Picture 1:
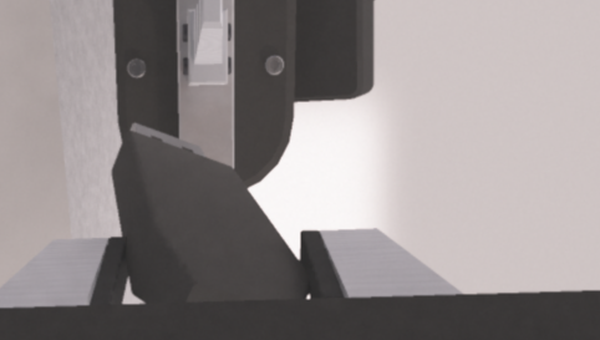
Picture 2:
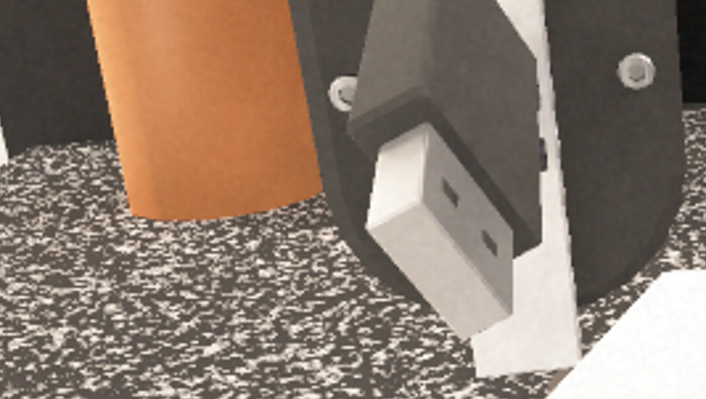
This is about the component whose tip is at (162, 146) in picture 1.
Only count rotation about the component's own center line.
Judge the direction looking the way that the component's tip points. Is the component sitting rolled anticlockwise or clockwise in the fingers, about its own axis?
Clockwise

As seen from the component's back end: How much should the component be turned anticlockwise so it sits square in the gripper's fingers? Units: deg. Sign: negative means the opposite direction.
26

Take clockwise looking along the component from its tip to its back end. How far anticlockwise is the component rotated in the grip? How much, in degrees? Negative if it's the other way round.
26
